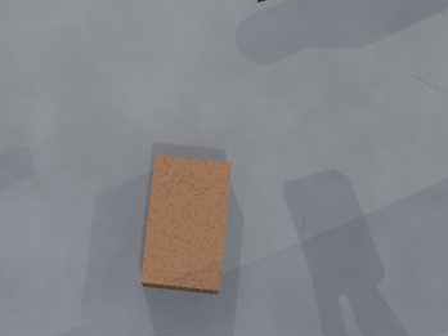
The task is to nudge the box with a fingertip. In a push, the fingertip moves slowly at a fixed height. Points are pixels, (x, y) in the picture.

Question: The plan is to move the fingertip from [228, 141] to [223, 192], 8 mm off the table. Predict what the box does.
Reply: It slides, and turns clockwise by about 15° (seen from above).

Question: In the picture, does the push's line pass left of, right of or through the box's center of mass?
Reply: Right of it

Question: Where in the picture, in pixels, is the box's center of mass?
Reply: [186, 226]

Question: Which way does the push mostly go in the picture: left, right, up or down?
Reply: down
